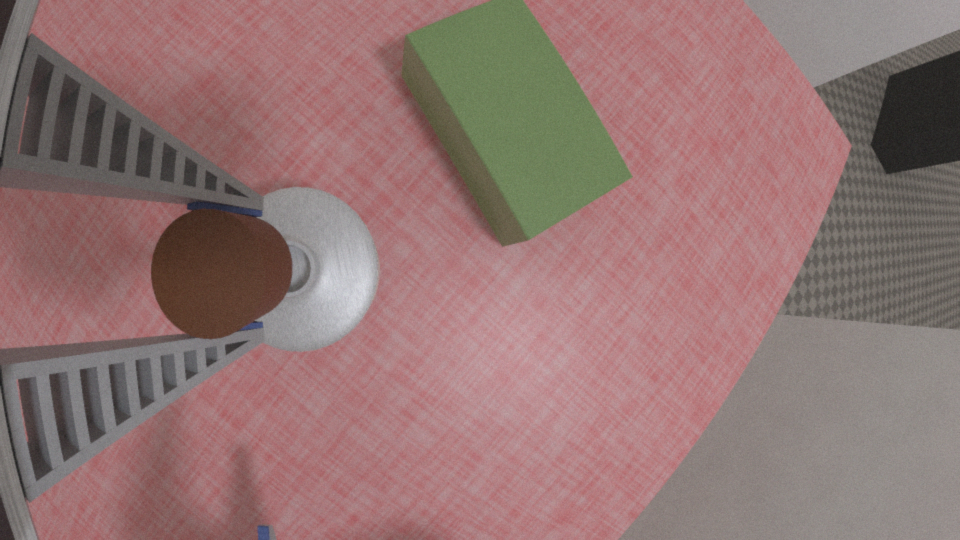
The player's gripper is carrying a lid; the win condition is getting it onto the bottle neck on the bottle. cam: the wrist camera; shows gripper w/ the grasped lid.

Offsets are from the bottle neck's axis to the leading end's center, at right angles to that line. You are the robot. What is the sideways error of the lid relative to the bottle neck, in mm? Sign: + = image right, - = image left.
-2 mm

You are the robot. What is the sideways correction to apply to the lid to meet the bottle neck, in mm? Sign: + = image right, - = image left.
+2 mm

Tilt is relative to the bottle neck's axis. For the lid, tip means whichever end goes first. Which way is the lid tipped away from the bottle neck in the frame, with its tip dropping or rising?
rising

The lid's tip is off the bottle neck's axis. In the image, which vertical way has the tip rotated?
Up

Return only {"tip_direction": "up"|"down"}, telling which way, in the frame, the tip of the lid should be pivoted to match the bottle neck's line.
{"tip_direction": "down"}
